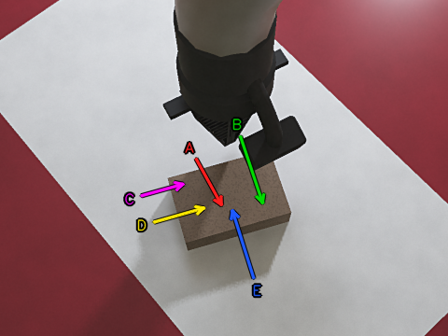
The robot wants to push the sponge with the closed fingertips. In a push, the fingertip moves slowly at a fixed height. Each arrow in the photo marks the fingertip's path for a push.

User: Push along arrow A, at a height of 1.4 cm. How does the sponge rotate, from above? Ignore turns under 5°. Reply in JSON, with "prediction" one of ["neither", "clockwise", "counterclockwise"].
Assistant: {"prediction": "counterclockwise"}
